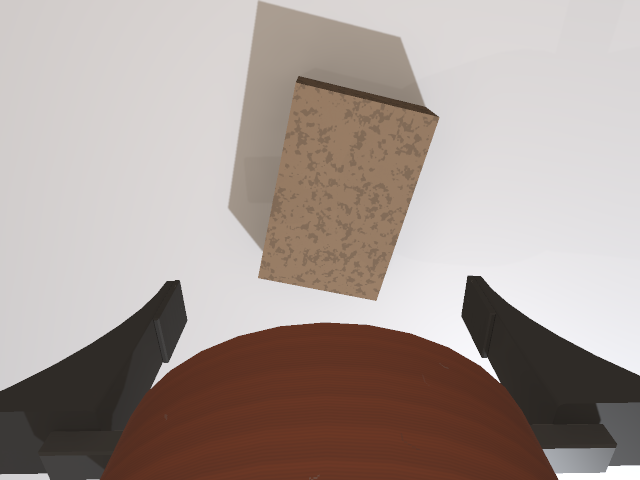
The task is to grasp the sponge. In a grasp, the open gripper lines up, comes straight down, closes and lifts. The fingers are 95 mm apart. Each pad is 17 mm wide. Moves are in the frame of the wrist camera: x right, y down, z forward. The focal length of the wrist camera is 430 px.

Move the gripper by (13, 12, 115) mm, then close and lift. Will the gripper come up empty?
Yes.

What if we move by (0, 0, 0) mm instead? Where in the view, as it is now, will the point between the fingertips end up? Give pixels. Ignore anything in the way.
(325, 298)
